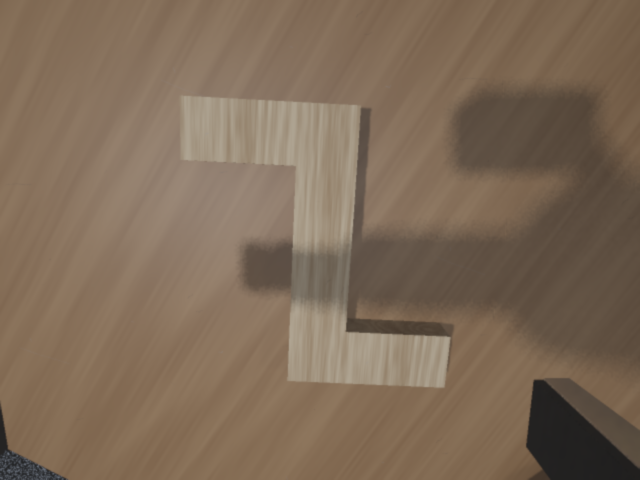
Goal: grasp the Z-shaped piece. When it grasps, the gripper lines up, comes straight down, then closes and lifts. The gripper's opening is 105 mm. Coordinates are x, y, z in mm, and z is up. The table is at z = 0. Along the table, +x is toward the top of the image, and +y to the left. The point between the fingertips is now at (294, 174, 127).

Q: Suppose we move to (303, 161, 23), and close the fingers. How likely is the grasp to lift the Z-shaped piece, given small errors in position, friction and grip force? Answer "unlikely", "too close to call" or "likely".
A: unlikely

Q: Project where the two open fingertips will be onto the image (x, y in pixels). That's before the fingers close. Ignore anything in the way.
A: (209, 253) and (434, 253)

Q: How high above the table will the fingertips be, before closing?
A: 23 mm

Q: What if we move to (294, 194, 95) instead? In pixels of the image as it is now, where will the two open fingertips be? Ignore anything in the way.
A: (27, 341) and (396, 340)

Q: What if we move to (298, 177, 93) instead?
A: (89, 325) and (455, 325)

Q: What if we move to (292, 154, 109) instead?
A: (144, 372) and (565, 371)

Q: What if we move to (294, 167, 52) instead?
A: (176, 292) and (441, 292)

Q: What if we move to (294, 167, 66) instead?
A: (162, 305) and (454, 305)
